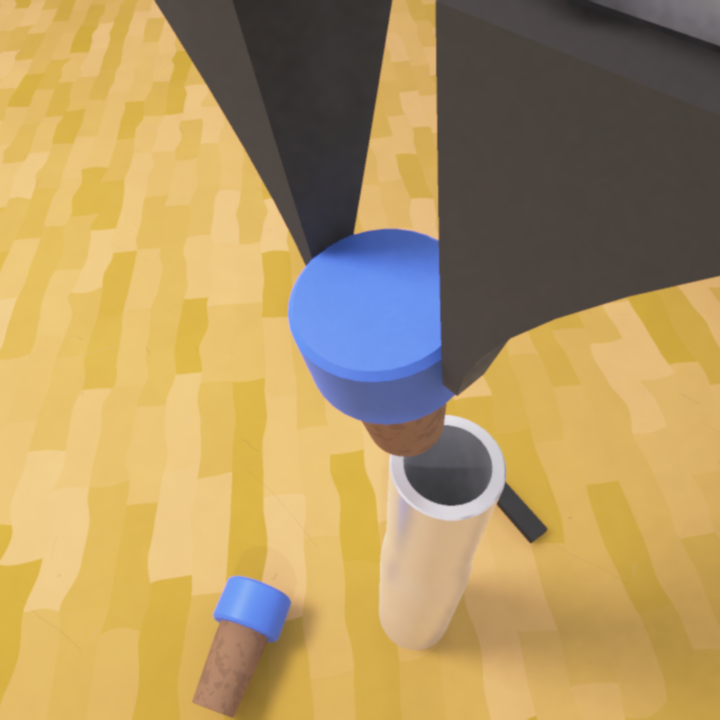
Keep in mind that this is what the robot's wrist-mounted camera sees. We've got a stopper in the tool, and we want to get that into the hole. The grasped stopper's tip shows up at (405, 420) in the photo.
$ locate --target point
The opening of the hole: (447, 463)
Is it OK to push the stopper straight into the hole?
No. Swing the stopper's top 6.4° to the right and 7.7° away from the viewer, pivoting on its tip. Shift the stopper 0.98 cm to the right and 0.17 cm toward the viewer. Then slide it straight in.
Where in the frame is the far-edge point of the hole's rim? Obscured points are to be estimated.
(452, 425)
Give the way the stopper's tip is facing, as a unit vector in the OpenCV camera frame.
[0.16, 0.50, 0.85]
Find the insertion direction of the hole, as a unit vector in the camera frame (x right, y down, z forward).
[0.02, 0.60, 0.80]
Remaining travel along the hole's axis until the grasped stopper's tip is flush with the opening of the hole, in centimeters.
1.20 cm
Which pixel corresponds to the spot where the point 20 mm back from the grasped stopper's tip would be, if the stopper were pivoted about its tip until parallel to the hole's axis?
(410, 360)
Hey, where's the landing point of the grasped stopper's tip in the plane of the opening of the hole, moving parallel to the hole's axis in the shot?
(403, 448)
